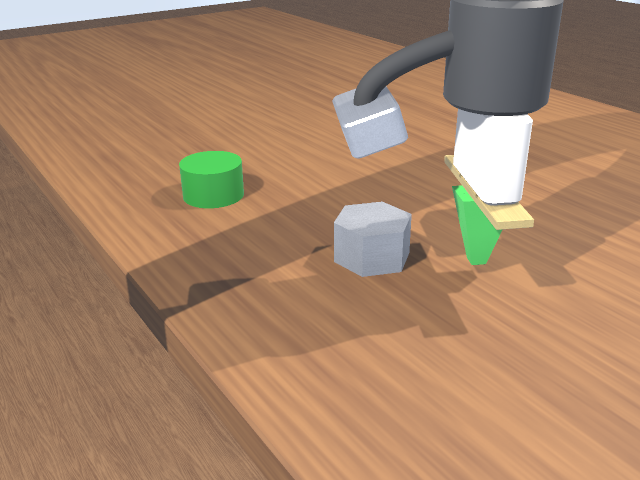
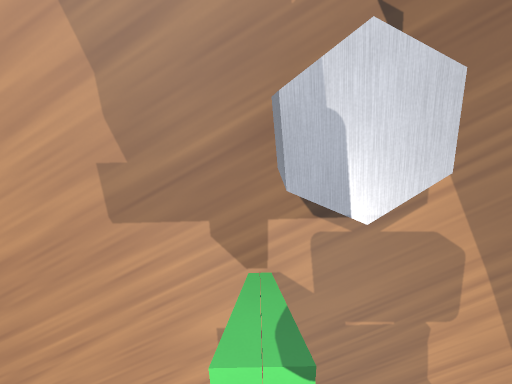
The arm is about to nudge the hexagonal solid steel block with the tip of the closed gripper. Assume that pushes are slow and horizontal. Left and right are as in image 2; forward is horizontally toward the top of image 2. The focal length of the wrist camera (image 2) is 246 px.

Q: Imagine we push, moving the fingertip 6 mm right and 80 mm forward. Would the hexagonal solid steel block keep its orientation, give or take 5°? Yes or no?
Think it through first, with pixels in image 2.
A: The push goes from (260, 281) to (278, 99).
In image 2, it goes mostly up.
The center of mass is at (349, 129). Projected to the push's height, it's at (342, 128).
The push's line passes left of the center of mass.
Pushing up, left of the center of mass, turns it clockwise.
Answer: No
